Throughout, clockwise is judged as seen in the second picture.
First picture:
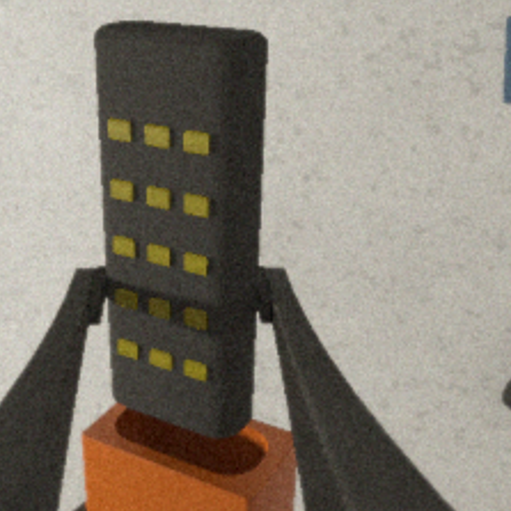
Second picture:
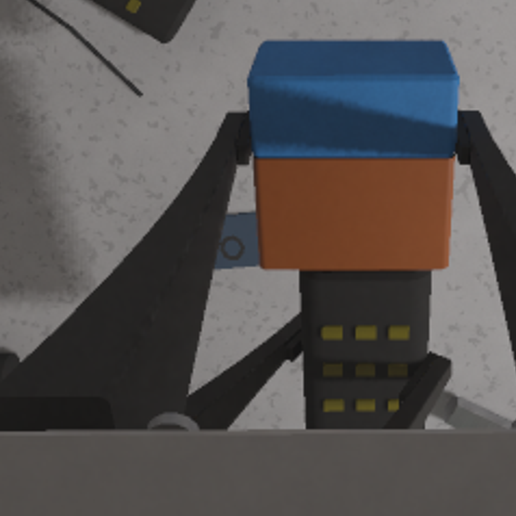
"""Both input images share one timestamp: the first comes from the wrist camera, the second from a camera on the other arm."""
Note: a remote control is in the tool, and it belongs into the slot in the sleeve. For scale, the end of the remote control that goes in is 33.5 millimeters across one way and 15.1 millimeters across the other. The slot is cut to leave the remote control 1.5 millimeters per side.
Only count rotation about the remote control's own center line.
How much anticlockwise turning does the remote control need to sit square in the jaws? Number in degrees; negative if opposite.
-31
